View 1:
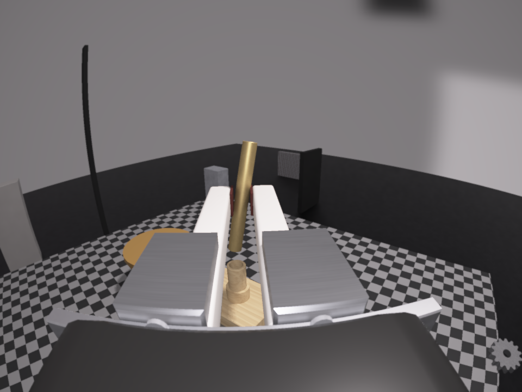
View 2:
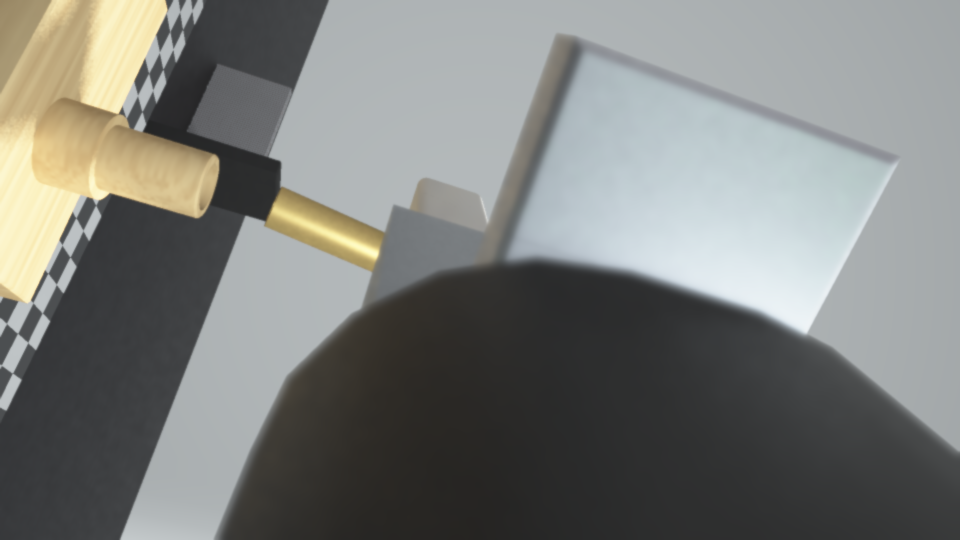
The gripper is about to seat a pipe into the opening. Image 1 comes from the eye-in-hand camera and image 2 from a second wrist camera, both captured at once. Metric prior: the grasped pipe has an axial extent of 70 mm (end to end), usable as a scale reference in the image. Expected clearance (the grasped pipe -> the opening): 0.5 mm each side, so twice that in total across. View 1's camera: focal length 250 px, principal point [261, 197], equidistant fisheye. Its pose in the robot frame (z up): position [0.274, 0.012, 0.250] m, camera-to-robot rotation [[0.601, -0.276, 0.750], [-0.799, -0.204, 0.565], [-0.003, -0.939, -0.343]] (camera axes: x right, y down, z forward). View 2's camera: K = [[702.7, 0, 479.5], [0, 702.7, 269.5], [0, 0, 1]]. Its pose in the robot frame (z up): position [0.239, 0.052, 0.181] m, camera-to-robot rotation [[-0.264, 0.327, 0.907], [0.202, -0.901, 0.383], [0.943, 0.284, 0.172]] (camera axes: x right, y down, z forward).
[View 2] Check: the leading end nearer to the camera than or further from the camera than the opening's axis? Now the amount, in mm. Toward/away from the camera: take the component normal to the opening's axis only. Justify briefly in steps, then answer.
View 2: leading end at [272, 206], opening at [208, 187]
View 1: leading end at [234, 249], opening at [236, 264]
Let g be the gap along the axis, d the offset away from view 2's camera, and s the offset downward in view 2
s ≈ -0.1 mm
In view 2 it looks 12.7 mm out along the axis: 0.98 g + 0.21 d = 12.7
In view 1 it looks 10.5 mm out along the axis: 0.82 g + 0.54 d - 0.21 s = 10.5
Solving: g = 13.0 mm, d = -0.4 mm
So: nearer, 0.4 mm
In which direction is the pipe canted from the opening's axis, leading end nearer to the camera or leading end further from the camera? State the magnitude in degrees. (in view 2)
nearer, 9°
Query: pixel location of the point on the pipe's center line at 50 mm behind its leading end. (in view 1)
[245, 174]
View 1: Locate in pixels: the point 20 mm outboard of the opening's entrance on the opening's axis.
[234, 239]
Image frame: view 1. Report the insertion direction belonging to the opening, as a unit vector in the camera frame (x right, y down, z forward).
[0.00, 0.94, 0.34]
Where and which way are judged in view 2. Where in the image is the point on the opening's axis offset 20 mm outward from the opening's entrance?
[306, 216]
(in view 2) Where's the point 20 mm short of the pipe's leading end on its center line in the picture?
[362, 245]
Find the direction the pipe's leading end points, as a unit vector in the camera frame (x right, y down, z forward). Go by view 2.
[-0.86, -0.39, -0.33]
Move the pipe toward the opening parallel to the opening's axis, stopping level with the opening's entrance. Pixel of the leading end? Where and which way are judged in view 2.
[208, 186]
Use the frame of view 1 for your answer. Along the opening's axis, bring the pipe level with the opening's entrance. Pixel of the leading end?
[235, 265]
